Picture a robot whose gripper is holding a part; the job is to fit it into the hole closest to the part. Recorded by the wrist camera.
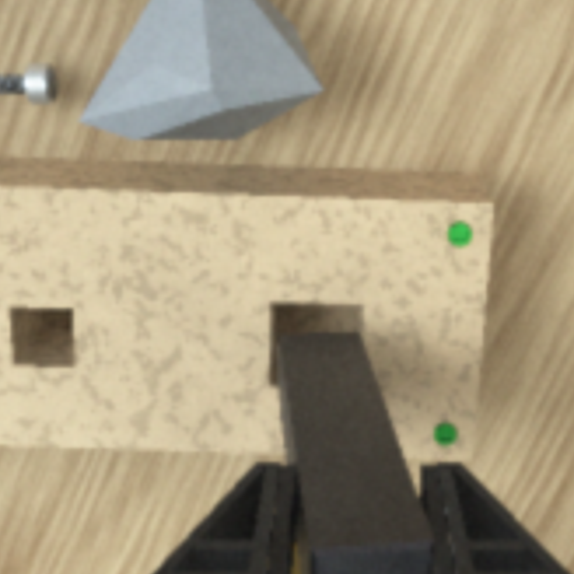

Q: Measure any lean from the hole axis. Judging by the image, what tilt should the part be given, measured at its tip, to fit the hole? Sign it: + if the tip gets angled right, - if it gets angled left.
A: 7°
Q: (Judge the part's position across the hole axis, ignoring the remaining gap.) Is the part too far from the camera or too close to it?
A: Too far from the camera, by 2.5 mm.
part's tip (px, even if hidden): [318, 369]
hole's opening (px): [315, 346]
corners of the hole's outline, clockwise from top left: [270, 302], [362, 305], [358, 389], [269, 386]
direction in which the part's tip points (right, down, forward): [-0.11, -0.32, 0.94]
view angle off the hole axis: 21 degrees
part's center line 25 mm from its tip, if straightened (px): [314, 431]
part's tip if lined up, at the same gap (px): [314, 356]
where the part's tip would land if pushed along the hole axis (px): [319, 359]
